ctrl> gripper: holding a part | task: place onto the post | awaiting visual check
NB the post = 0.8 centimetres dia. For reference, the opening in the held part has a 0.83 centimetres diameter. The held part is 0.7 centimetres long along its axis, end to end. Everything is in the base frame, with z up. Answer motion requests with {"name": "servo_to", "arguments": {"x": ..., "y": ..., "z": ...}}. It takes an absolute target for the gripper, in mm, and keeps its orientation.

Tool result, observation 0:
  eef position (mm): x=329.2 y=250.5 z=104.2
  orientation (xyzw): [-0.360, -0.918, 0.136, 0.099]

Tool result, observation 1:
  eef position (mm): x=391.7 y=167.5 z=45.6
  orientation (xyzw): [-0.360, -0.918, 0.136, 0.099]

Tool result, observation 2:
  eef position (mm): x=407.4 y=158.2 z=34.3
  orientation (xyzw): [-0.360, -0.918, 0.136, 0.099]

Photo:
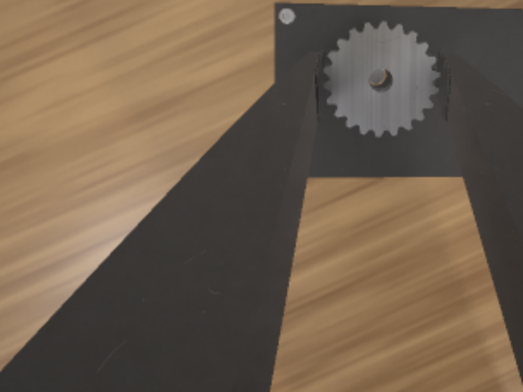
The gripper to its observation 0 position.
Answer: {"name": "servo_to", "arguments": {"x": 329.2, "y": 250.5, "z": 104.2}}
